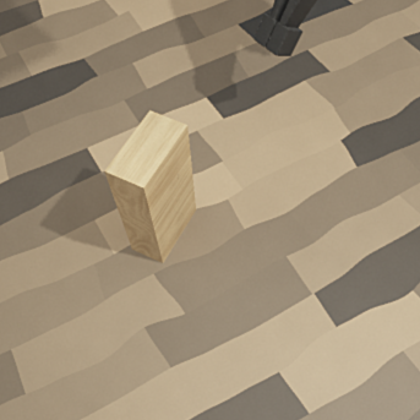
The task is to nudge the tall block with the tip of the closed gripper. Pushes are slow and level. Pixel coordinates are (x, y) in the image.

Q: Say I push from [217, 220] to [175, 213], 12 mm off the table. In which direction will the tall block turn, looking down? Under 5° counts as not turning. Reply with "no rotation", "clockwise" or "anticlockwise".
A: anticlockwise
